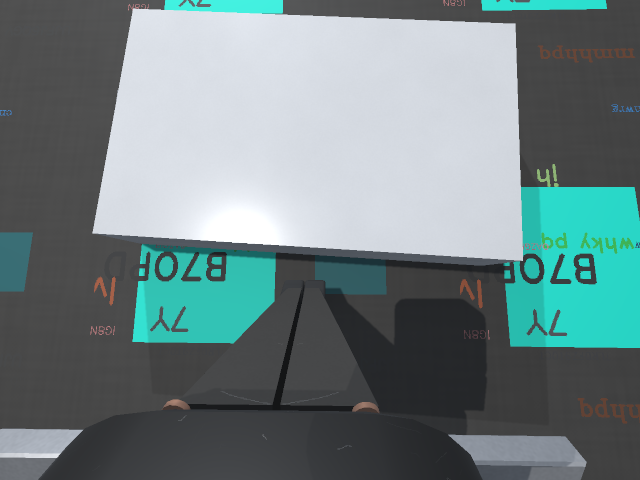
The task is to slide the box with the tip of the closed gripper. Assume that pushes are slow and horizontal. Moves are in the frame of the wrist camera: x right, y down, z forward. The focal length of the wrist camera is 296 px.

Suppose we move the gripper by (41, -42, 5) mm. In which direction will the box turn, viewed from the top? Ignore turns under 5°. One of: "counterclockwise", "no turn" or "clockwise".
counterclockwise

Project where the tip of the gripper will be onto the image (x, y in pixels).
(389, 203)

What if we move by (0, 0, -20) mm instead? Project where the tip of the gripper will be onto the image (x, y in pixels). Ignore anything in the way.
(302, 300)

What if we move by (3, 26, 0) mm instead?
(310, 345)

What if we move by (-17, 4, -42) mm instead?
(247, 327)

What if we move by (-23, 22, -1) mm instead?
(256, 339)
